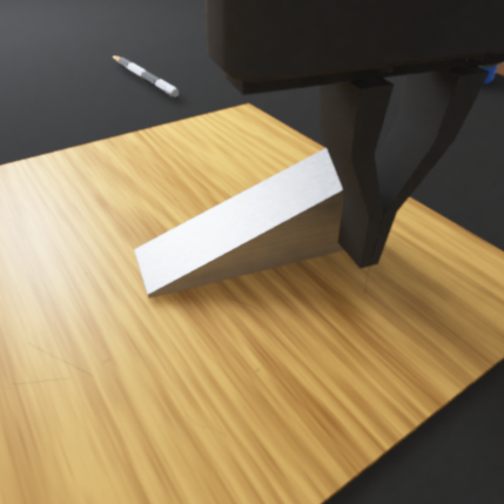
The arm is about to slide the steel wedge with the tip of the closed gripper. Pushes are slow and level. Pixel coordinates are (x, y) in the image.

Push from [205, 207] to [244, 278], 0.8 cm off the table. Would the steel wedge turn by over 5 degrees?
Yes.
